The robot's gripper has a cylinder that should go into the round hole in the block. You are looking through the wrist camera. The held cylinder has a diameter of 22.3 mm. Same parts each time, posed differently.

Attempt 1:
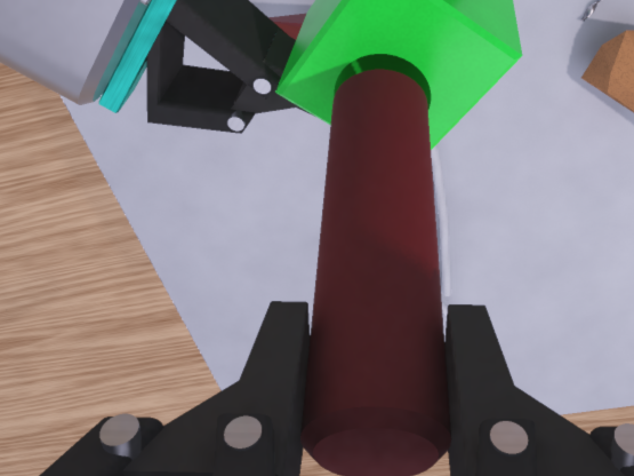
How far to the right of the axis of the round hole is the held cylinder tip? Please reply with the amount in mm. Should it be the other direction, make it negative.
-0.3

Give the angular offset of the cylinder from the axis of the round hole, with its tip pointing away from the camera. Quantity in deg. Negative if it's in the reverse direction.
-5

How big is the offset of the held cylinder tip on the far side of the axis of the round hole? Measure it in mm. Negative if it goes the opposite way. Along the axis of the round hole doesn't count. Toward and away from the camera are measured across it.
0.0
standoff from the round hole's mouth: 2.6 mm

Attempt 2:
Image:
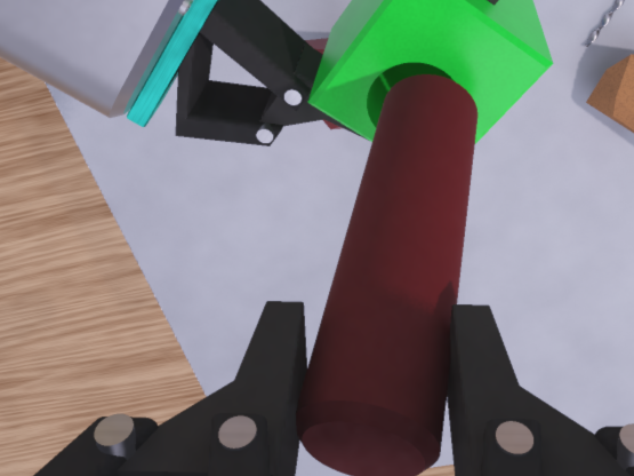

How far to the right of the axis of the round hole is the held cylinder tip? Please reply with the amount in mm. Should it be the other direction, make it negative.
4.0

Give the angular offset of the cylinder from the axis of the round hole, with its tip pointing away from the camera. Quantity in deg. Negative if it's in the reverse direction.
-8

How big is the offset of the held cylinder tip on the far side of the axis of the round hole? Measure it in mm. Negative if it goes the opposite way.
-1.7
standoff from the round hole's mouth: 4.0 mm

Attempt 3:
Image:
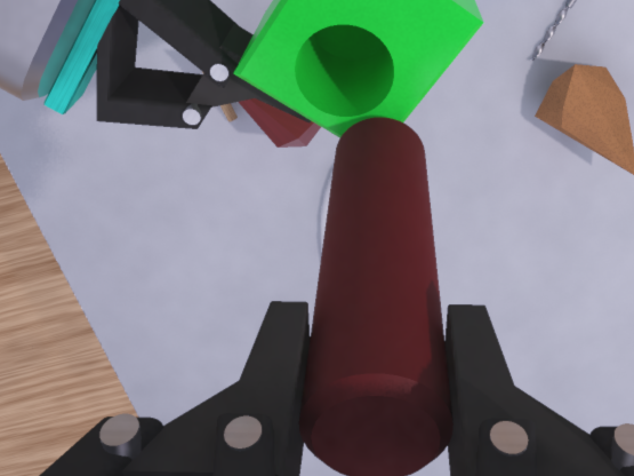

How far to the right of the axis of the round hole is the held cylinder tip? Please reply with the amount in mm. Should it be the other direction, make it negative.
9.9

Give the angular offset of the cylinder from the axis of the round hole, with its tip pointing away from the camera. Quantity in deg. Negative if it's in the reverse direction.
0

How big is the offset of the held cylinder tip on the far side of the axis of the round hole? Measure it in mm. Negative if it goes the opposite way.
21.0
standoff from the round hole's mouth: 0.1 mm

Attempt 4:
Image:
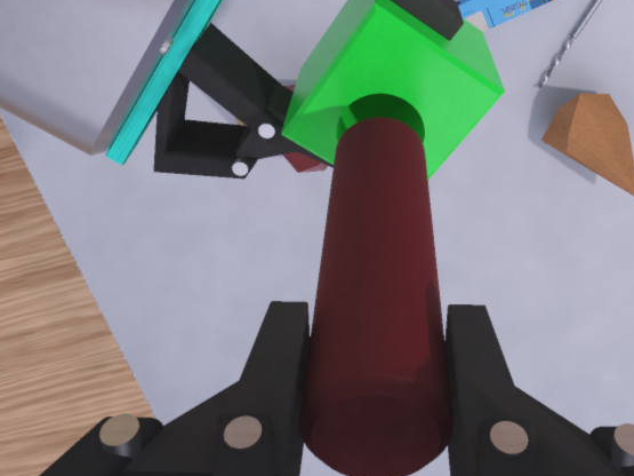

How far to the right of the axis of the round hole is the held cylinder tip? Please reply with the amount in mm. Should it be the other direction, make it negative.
0.0

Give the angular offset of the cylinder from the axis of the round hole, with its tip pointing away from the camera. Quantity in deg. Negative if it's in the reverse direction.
0

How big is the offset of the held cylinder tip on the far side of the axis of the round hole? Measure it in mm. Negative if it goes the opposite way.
0.0
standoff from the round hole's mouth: 10.3 mm

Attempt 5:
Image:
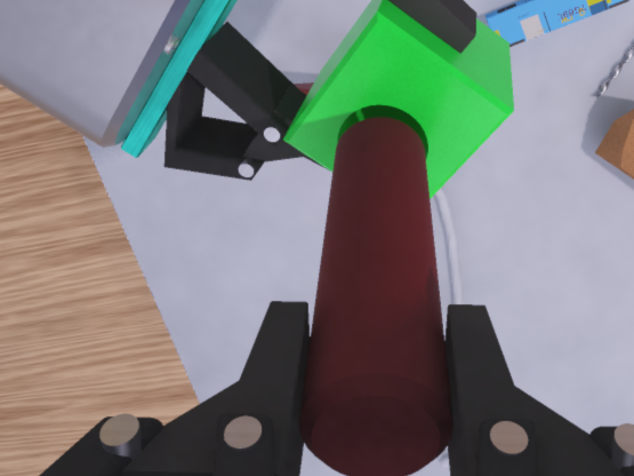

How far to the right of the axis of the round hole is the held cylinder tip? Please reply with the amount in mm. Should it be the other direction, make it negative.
-0.1

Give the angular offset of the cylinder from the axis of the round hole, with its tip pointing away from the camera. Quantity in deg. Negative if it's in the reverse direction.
3

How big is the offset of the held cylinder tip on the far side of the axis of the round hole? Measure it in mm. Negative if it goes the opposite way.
0.1
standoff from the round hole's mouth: 3.6 mm
